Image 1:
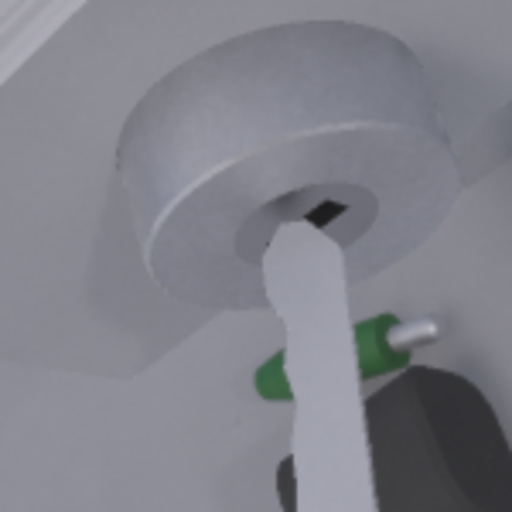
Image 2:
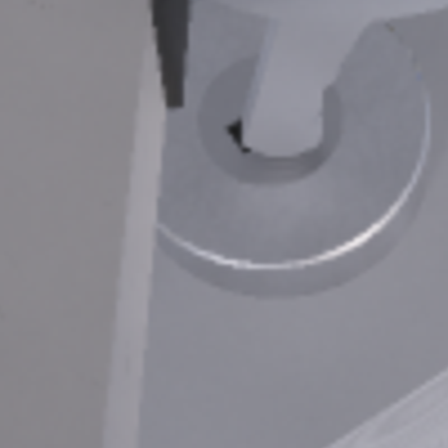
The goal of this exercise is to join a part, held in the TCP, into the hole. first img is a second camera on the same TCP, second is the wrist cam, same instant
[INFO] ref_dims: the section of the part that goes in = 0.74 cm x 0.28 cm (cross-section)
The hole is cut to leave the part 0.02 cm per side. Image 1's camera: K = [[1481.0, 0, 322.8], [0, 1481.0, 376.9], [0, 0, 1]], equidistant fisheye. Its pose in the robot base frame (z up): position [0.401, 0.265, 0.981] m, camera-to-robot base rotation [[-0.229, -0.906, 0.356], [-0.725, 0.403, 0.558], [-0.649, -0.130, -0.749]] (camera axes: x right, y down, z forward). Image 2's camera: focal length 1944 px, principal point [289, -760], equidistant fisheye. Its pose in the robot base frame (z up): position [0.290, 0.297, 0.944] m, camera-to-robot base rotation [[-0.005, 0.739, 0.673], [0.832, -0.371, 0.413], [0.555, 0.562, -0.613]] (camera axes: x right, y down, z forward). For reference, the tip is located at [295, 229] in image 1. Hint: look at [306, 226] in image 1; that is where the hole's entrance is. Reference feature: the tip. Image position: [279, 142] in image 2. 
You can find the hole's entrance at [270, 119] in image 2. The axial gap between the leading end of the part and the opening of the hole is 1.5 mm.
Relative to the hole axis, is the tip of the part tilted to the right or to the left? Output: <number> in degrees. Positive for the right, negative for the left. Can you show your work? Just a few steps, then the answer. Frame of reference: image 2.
Tip at [279, 142]
30 mm back along its center line: [324, 14]
If it were straight, that would be at [255, 20]
The difference has a component of 69.5 px to the right
At about 13.01 px/mm, that's 69.5 / 13.01 = 5.3 mm
Its back end leans asin(5.3 / 30) = 10° that way, so its tip points to the left
So: -10
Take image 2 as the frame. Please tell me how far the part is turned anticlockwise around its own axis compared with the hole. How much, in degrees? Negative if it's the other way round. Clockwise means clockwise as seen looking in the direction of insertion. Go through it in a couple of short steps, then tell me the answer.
Across its tip, its midline runs from [267, 142] to [292, 142]
Matched to the hole, that would run from [269, 147] to [290, 136]
So it's rolled about 32° clockwise
So: -32
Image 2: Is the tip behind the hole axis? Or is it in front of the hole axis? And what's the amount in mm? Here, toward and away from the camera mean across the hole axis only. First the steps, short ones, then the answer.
Image 2: tip at [279, 142], hole at [270, 119]
Image 1: tip at [295, 229], hole at [306, 226]
Let g be the gap along the axis, d the offset away from image 2's camera, and s the offset to the right in image 2
s ≈ 0.4 mm
In image 2 it looks -2.3 mm out along the axis: 0.34 g + 0.94 d = -2.3
In image 1 it looks -0.1 mm out along the axis: 0.87 g + 0.48 d + 0.09 s = -0.1
Solving: g = 1.5 mm, d = -3.0 mm
So: In front, 3.0 mm
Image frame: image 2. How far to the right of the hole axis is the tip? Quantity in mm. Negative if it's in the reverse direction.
0.4
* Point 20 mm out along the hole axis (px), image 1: [374, 427]
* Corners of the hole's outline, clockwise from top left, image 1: [263, 245], [326, 198], [350, 206], [288, 252]
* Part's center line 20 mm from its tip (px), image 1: [322, 447]
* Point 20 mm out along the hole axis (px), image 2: [254, 41]
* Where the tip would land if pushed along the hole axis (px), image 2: [281, 147]
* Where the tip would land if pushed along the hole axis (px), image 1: [290, 214]
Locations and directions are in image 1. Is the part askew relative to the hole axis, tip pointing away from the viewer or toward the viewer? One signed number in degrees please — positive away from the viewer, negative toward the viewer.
-1
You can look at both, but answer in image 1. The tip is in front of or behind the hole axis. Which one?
In front
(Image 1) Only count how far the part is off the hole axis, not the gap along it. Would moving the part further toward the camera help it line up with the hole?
No
